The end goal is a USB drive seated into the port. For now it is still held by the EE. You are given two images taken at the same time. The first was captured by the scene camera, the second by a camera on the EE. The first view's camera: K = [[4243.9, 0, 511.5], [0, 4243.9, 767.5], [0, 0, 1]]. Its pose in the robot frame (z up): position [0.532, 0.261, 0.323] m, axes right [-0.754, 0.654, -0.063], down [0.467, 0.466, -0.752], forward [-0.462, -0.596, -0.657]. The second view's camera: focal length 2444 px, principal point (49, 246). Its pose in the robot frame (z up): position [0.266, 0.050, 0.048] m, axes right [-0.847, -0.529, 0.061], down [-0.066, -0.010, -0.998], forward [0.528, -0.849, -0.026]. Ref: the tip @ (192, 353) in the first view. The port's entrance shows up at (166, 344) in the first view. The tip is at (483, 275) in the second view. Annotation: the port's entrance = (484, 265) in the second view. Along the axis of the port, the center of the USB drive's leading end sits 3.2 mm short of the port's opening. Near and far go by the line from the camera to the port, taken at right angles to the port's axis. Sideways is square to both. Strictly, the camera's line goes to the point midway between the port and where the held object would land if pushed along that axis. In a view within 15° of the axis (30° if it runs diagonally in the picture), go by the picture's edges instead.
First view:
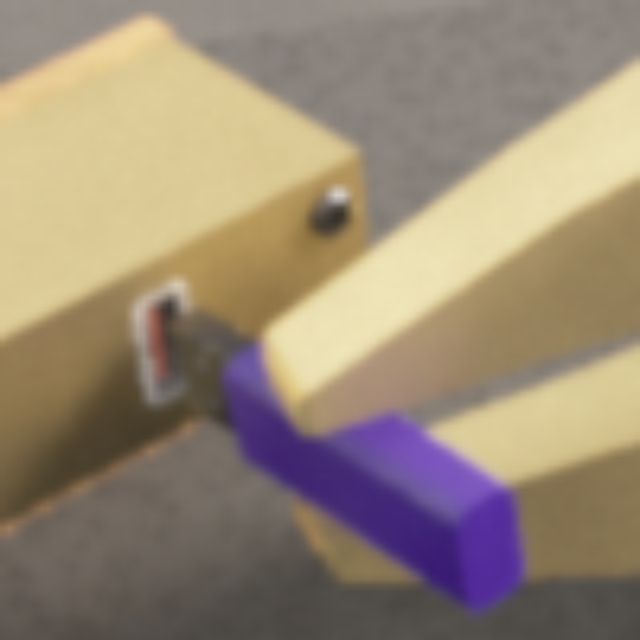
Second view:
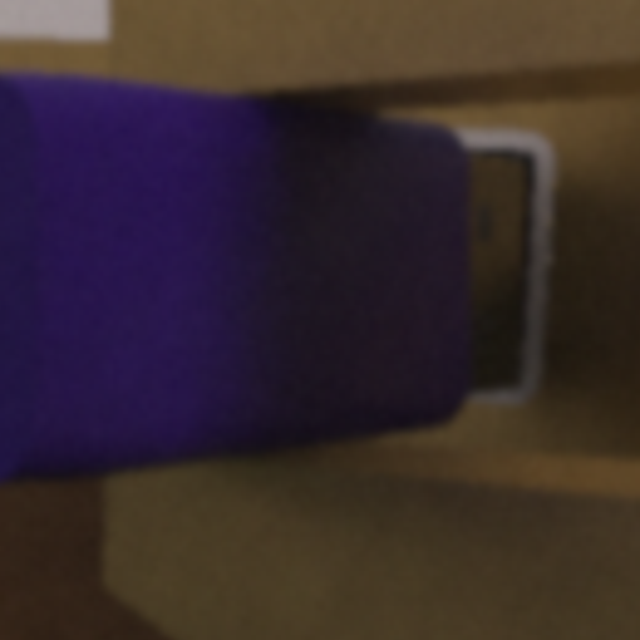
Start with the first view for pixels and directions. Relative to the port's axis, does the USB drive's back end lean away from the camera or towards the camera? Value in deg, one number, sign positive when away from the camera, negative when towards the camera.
0

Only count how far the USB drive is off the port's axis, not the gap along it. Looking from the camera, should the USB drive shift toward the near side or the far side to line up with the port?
Near side

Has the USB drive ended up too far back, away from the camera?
Yes
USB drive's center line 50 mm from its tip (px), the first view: (482, 543)
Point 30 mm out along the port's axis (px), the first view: (332, 455)
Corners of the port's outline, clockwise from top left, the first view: (141, 307), (178, 288), (191, 379), (154, 399)
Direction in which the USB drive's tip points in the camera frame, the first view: [-0.66, -0.46, 0.59]
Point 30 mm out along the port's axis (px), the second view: (224, 263)
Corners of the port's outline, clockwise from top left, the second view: (446, 145), (538, 149), (522, 388), (431, 378)
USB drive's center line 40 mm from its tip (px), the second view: (102, 276)
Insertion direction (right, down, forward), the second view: [0.53, 0.01, 0.85]
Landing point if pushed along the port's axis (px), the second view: (506, 275)
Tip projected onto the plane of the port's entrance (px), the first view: (175, 342)

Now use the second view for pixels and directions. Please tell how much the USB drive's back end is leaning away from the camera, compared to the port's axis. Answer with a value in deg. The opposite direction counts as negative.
0
